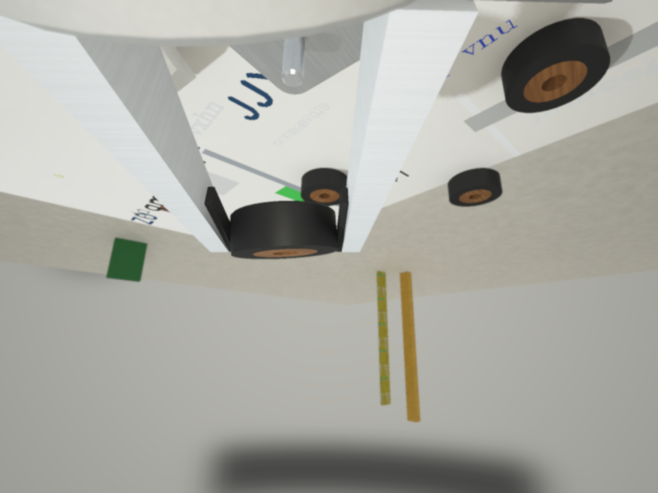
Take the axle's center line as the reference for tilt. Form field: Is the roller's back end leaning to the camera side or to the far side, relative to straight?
The back end leans 9° to the far side.

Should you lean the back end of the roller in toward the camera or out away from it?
toward

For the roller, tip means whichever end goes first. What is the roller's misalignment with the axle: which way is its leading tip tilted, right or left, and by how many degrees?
Left, 6 degrees

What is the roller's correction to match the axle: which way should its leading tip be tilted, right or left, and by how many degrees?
Right, 6 degrees

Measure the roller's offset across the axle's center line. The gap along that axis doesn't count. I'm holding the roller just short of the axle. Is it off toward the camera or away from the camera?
It's off away from the camera.

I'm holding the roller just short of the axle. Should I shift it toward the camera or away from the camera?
I should shift it toward the camera.
